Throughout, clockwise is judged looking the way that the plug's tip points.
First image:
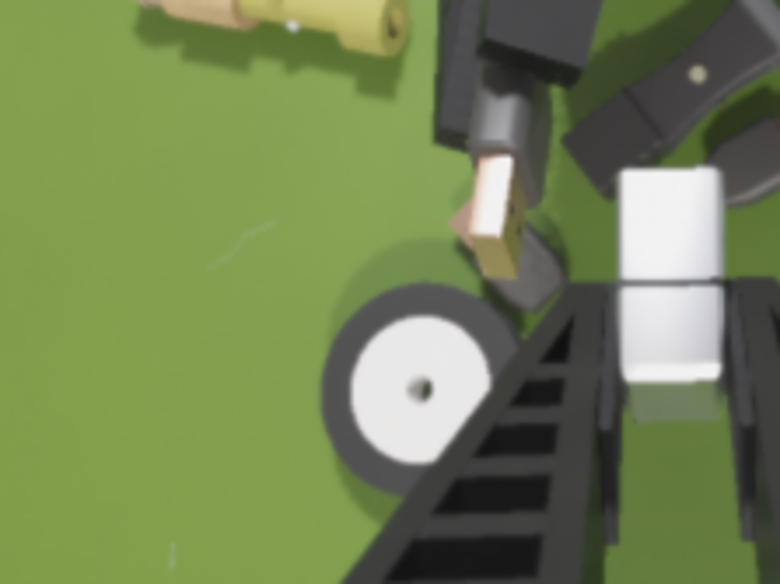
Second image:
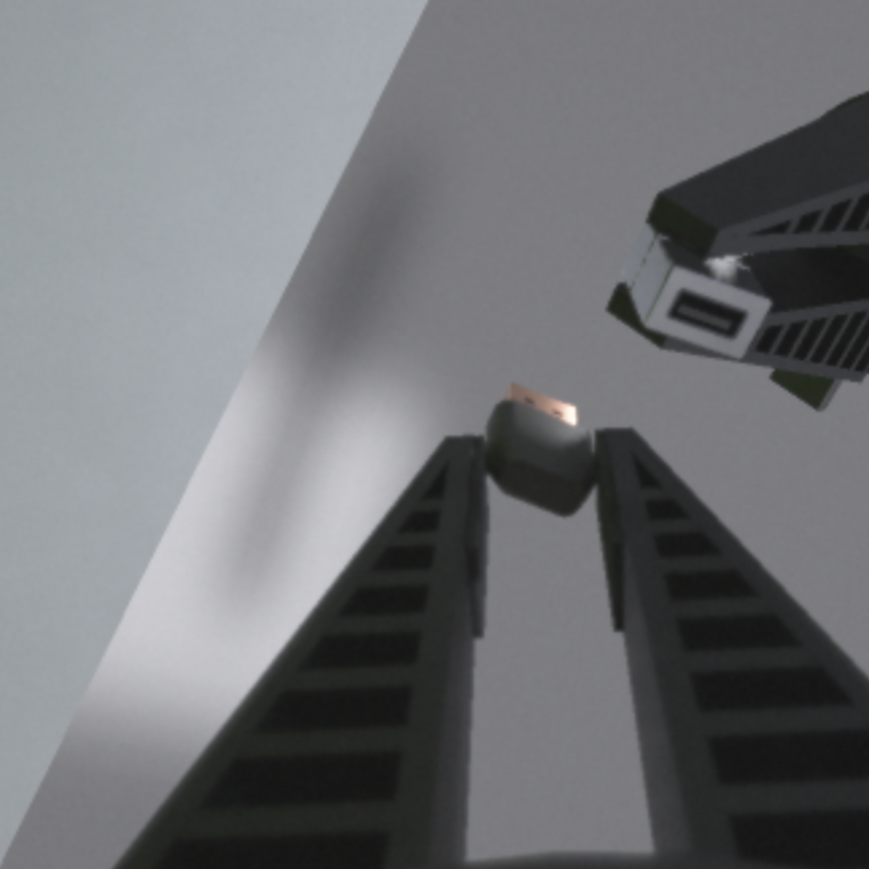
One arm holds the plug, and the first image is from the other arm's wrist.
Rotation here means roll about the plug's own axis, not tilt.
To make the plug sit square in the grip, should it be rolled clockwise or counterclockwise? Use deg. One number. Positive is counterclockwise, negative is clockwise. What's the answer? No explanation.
27
